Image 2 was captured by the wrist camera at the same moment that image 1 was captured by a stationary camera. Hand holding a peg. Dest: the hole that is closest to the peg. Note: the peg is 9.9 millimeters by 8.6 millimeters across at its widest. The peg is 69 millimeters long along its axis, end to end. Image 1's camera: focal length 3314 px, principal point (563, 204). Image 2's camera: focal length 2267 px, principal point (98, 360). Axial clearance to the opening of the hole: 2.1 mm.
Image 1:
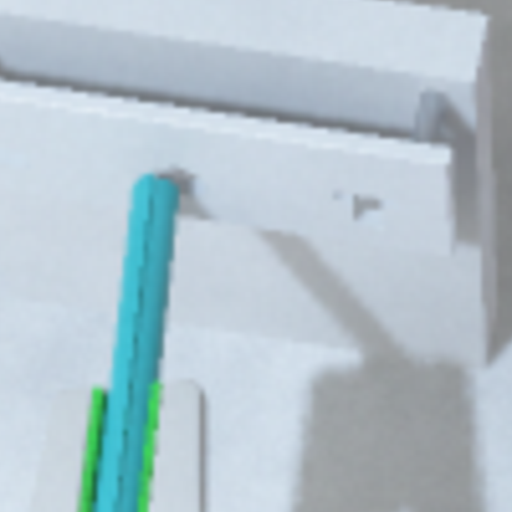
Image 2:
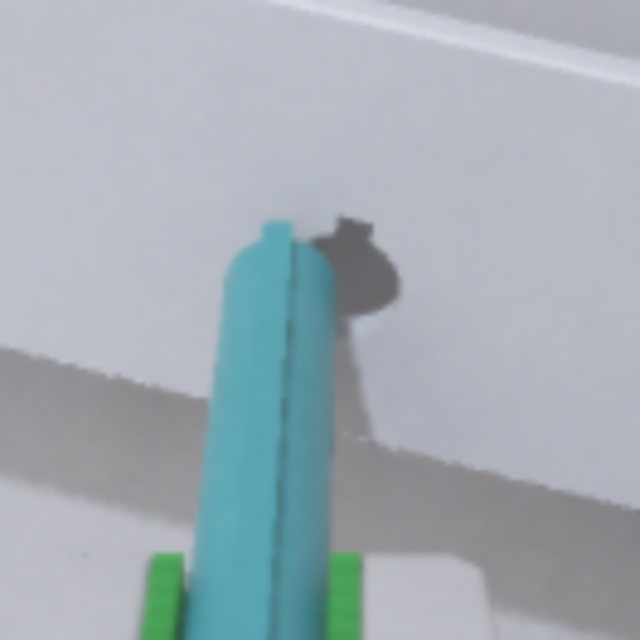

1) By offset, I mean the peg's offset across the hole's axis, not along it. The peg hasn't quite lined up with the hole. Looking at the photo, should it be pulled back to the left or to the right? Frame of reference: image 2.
It should be pulled back to the right.
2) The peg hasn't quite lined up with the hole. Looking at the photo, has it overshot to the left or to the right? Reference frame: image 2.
It has overshot to the left.
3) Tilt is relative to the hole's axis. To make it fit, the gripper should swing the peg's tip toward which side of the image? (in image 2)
Right
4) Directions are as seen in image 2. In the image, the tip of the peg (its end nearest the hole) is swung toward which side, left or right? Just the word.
left
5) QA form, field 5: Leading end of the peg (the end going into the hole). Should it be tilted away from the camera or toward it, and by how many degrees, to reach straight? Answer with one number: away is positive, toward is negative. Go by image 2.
-5.1°
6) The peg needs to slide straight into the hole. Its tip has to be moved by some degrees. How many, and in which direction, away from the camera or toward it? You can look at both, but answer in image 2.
5.1 degrees, toward the camera.
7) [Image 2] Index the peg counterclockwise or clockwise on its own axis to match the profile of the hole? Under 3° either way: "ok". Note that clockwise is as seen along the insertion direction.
clockwise
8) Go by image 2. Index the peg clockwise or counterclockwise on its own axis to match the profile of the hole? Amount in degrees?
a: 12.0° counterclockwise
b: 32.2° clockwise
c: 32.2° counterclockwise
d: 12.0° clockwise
d
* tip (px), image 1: (155, 190)
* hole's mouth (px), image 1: (182, 183)
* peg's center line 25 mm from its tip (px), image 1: (142, 311)
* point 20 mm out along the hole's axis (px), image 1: (157, 282)
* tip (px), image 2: (280, 287)
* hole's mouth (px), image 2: (341, 286)
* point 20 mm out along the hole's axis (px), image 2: (295, 427)
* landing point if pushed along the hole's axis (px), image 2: (285, 274)
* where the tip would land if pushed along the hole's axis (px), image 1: (158, 180)
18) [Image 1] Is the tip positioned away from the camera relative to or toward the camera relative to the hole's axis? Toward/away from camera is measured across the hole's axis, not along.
away
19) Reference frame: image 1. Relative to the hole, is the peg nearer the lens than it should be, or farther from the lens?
Farther
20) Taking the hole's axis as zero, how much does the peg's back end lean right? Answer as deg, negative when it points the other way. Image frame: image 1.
6.9
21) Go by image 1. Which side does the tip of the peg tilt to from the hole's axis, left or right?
left
